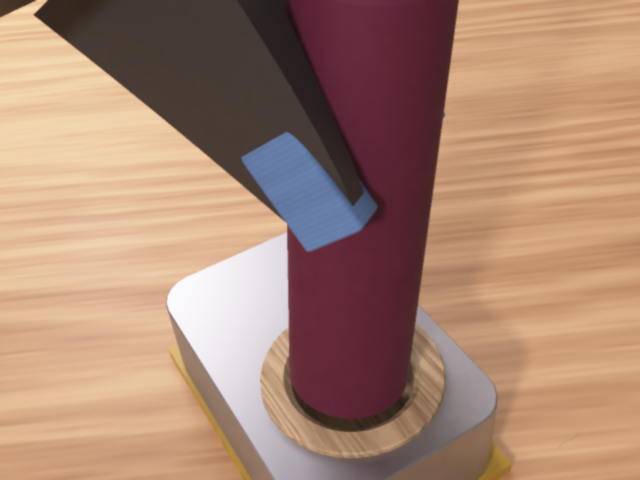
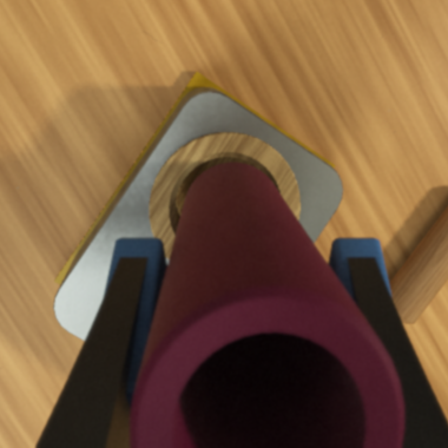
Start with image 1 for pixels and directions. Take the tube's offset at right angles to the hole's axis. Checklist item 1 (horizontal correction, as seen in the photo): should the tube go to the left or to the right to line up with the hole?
Right

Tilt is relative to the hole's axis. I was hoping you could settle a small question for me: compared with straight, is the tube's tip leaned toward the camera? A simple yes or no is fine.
Yes

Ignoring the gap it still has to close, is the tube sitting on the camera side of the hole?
Yes

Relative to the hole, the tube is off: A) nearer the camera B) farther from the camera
A

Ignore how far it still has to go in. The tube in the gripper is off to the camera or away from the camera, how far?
To the camera, 1.6 mm.

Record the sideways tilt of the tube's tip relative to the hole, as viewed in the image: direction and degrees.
Left, 5°

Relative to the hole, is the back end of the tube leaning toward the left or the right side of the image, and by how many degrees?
Toward the right side, 5 degrees

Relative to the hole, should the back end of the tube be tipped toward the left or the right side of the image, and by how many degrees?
Toward the left side, 5 degrees
